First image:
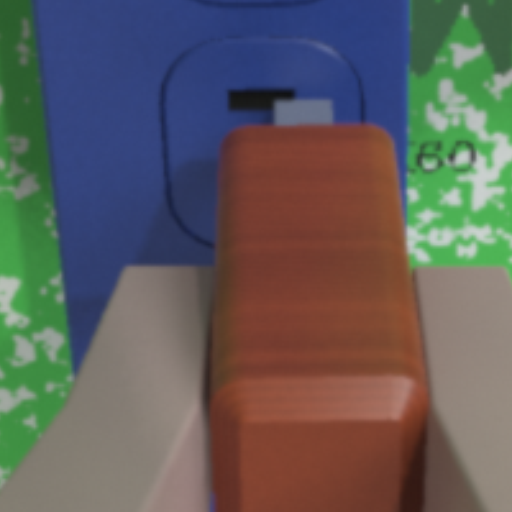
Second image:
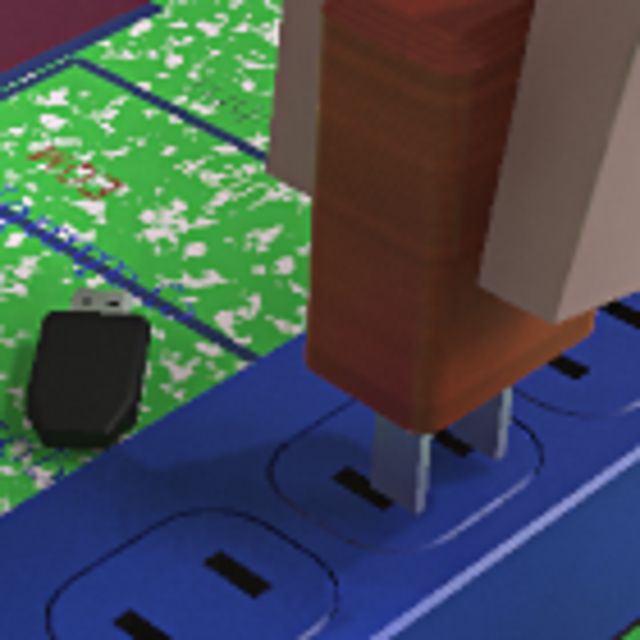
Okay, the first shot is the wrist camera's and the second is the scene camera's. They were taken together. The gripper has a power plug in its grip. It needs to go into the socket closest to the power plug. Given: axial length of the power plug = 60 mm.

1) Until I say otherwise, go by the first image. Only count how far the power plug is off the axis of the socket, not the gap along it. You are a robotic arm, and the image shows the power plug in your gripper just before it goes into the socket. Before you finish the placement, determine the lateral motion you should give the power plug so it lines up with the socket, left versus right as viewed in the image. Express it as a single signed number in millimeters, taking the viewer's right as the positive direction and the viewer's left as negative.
-4.5 mm

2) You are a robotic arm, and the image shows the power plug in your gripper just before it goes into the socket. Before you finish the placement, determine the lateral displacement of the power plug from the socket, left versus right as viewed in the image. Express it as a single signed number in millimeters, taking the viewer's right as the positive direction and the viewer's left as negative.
+4.5 mm
